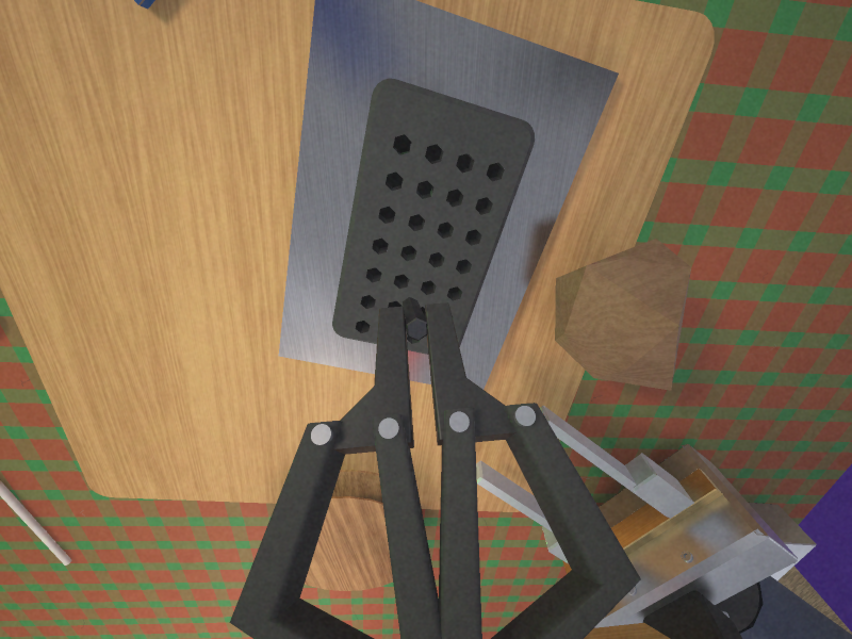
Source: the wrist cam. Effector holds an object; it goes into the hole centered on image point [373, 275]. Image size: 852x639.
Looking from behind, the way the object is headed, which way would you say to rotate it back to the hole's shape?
Clockwise.
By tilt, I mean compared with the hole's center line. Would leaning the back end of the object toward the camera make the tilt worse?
Yes
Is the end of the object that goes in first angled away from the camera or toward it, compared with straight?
away
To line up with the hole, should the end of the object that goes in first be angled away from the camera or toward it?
toward
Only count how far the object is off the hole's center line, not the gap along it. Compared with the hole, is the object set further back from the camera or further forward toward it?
Further back
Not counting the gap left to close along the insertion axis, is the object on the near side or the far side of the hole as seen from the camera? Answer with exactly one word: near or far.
far
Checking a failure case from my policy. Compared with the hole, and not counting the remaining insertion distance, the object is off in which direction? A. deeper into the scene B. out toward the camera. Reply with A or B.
A
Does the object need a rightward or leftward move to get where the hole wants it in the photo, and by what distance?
Leftward, 14.7 mm
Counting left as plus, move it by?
14.7 mm
